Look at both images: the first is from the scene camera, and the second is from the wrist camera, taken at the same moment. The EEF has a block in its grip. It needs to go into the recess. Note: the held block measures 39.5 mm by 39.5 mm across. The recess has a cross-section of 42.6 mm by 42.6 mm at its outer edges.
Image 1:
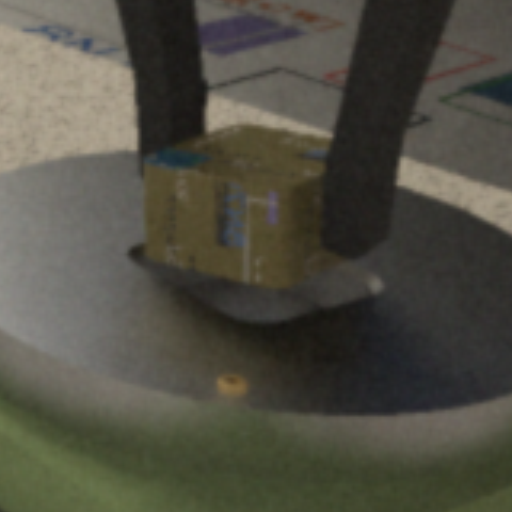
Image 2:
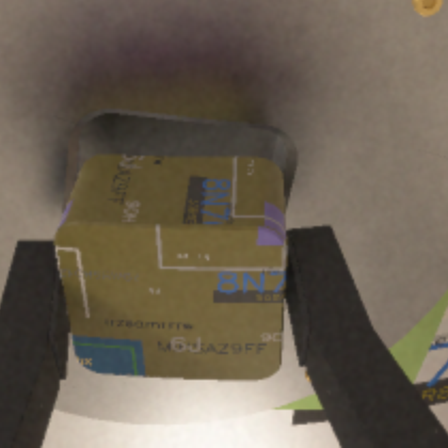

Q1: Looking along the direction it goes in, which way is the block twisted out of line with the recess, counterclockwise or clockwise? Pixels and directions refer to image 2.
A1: It's twisted 10° counterclockwise out of line.
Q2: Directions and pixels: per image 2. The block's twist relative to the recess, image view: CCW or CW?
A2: CCW
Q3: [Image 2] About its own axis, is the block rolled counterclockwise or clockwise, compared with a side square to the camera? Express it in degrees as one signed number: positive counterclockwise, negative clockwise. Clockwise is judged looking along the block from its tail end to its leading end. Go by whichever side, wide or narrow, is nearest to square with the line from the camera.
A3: 9
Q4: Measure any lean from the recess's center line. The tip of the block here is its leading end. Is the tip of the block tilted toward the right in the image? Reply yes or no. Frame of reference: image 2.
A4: yes
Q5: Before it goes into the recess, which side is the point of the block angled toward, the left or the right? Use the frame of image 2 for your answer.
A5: It's angled toward the right.
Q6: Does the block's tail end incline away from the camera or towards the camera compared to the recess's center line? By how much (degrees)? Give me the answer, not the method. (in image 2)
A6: 2° away
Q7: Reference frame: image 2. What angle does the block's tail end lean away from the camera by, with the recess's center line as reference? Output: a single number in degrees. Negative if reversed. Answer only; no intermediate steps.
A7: 2
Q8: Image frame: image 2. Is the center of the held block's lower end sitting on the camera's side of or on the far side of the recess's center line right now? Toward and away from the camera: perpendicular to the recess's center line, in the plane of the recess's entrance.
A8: far side
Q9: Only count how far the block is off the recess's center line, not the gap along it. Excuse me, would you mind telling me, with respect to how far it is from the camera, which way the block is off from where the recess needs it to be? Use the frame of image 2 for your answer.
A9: Too far from the camera
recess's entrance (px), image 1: (254, 268)
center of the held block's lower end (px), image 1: (259, 250)
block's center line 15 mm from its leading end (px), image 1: (259, 186)
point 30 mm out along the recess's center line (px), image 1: (273, 144)
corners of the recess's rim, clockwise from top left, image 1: (123, 252), (256, 221), (386, 285), (252, 322)
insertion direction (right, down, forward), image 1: [-0.10, 0.90, 0.42]
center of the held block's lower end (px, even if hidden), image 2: (183, 235)
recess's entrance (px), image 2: (175, 214)
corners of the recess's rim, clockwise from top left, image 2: (81, 113), (294, 135), (255, 295), (66, 279)
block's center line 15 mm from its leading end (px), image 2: (176, 283)
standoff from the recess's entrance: 5 mm
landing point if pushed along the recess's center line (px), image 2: (182, 220)
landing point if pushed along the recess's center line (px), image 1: (255, 273)
